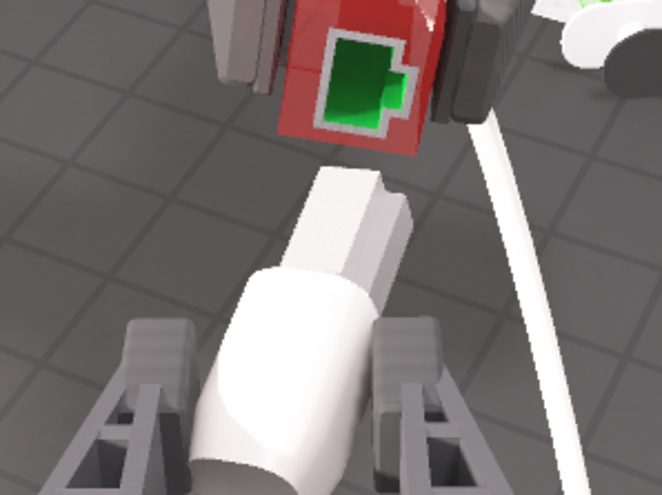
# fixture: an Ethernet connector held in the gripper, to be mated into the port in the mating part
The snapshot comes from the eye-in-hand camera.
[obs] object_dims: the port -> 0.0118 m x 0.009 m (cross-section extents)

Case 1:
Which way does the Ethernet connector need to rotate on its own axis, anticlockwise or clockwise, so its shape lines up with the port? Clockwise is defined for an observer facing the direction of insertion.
clockwise
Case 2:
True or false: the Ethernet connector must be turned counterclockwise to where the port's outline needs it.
False
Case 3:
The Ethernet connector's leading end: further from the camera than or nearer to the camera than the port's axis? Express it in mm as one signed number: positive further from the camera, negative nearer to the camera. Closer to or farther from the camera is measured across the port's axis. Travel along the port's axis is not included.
0
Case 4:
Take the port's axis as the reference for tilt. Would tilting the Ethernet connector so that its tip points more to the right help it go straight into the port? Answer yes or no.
no
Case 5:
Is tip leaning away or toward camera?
toward
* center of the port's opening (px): [358, 84]
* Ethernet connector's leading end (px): [362, 203]
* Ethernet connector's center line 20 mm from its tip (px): [304, 351]
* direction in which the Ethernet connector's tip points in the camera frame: [0.31, -0.81, 0.50]
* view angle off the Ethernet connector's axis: 53°
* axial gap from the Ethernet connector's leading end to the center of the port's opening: 22 mm
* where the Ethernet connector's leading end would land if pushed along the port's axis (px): [373, 89]
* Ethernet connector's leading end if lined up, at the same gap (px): [344, 198]
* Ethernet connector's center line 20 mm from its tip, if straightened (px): [349, 327]
